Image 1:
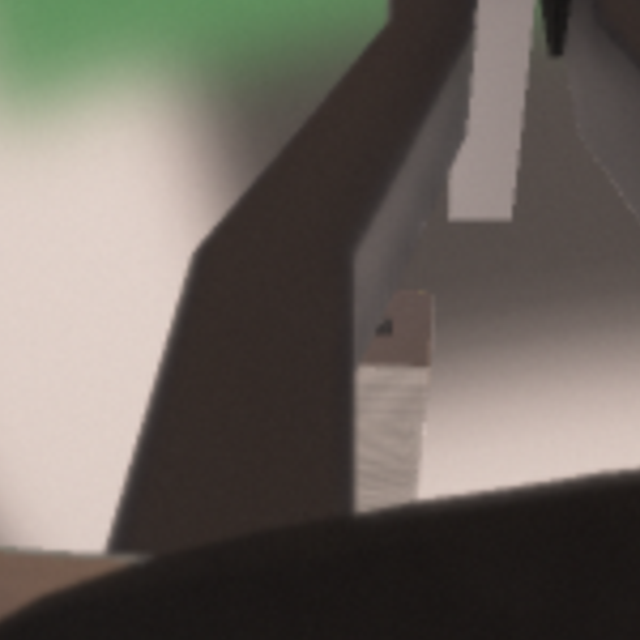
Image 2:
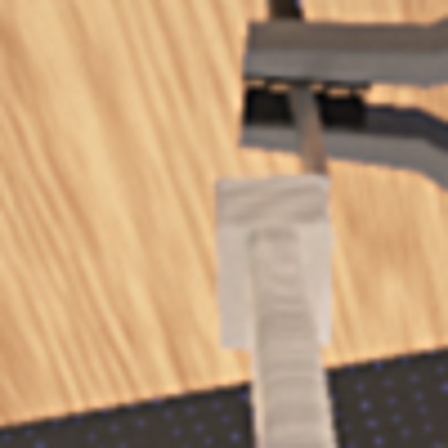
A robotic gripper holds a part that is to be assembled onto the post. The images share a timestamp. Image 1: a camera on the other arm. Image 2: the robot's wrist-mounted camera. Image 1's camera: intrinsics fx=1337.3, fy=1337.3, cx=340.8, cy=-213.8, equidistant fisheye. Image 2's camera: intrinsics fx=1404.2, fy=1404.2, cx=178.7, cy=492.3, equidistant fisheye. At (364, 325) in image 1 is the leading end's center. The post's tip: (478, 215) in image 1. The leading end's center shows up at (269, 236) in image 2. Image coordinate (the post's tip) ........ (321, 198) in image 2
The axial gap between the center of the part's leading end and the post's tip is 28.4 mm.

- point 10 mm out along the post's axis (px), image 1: (472, 282)
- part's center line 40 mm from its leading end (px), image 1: (360, 502)
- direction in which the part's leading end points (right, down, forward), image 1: [0.00, -0.89, -0.46]
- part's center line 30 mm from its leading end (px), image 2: (287, 395)
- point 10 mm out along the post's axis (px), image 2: (328, 236)
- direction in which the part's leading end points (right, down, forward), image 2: [-0.01, -0.66, 0.75]
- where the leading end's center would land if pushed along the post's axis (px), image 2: (255, 125)
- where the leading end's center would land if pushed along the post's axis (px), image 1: (367, 152)

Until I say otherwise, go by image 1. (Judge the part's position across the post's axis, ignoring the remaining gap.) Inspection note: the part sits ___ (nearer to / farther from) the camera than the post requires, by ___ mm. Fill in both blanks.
Farther from, 8.6 mm

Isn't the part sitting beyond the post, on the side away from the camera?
Yes

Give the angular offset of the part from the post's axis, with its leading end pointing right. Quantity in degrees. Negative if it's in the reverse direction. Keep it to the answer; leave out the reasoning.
0.0

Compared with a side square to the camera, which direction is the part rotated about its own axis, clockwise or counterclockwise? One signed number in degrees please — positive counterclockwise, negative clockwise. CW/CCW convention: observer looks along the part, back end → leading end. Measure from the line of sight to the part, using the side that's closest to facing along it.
2.4

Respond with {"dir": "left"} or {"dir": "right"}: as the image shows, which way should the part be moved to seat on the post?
{"dir": "right"}

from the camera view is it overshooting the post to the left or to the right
to the left

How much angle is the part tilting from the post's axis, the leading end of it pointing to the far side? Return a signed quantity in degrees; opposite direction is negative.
0.0

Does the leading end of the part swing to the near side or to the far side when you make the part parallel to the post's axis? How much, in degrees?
0.0 deg

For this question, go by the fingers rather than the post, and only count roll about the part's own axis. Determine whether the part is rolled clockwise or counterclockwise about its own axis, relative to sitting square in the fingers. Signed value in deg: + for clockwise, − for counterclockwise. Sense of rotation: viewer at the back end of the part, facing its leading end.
-3.9
